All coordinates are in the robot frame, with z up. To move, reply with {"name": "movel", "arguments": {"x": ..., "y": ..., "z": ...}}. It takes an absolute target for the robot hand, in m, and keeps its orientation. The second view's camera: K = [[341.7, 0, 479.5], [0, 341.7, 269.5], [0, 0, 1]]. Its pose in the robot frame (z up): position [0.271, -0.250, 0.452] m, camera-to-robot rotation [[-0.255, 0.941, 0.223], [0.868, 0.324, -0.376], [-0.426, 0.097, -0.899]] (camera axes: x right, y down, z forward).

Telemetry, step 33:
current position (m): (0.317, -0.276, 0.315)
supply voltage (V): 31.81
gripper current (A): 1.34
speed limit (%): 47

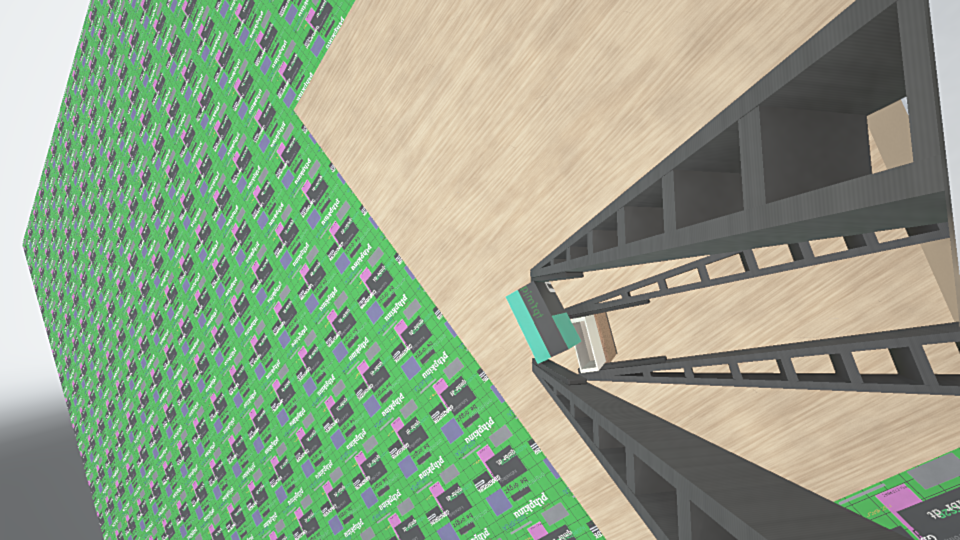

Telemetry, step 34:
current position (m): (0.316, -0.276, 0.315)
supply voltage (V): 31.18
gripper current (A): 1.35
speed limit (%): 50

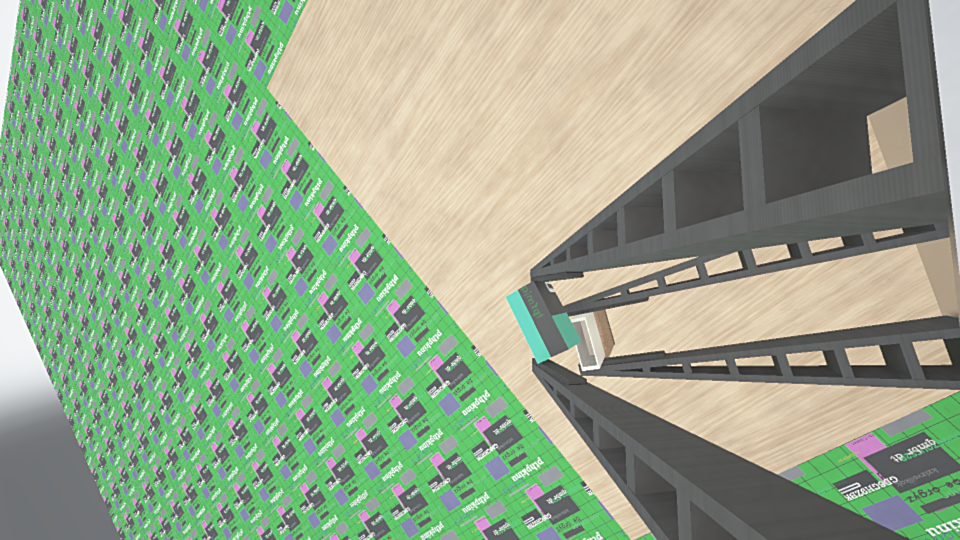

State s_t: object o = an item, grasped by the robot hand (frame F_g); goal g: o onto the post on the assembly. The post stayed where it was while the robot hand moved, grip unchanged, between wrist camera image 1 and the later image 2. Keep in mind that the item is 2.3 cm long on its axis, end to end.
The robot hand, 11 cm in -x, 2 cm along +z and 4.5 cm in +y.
{"name": "movel", "arguments": {"x": 0.206, "y": -0.231, "z": 0.335}}

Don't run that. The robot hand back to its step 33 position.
{"name": "movel", "arguments": {"x": 0.317, "y": -0.276, "z": 0.315}}

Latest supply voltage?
31.18 V
